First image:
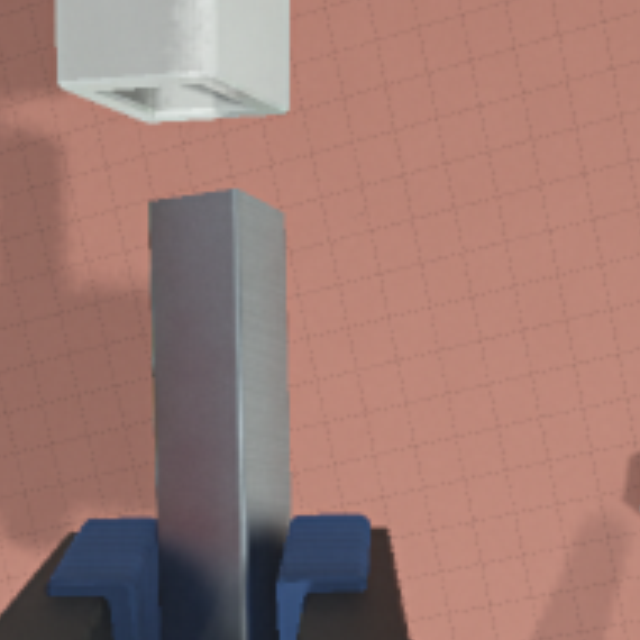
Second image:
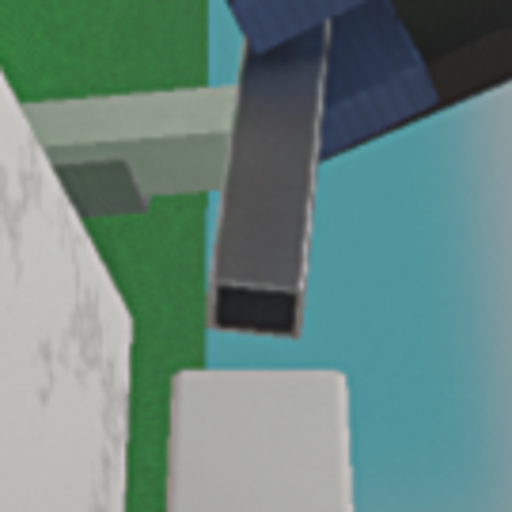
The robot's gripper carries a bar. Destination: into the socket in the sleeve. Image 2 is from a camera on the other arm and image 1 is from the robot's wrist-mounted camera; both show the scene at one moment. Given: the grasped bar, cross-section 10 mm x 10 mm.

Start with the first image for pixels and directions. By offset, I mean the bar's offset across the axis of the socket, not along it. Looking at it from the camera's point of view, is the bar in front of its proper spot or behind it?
front
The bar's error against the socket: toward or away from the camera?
Toward
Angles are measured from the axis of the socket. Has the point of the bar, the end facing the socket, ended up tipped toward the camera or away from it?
Away from it
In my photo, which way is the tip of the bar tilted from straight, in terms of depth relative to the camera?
Away from the camera
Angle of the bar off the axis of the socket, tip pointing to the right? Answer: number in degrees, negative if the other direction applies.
-1.1
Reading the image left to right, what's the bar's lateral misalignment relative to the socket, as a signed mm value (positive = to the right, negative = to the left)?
+4 mm
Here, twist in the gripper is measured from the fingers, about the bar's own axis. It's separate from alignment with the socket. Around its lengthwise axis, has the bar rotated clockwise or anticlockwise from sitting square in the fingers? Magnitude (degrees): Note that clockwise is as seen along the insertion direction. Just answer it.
anticlockwise, 22.6°
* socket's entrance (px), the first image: (176, 101)
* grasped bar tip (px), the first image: (217, 208)
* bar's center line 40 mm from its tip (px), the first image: (227, 624)
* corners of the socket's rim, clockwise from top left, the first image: (100, 92), (198, 85), (249, 109), (156, 115)
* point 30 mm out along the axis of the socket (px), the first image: (179, 420)
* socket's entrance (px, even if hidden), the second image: (259, 416)
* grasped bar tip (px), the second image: (255, 310)
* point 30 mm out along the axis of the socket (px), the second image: (259, 188)
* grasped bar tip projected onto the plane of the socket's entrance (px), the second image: (255, 393)
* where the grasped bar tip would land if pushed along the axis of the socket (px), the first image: (217, 99)
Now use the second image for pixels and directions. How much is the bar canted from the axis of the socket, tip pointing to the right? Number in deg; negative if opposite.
-5.7
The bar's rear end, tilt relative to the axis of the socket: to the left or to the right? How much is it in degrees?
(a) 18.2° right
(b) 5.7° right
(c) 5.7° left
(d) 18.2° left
b
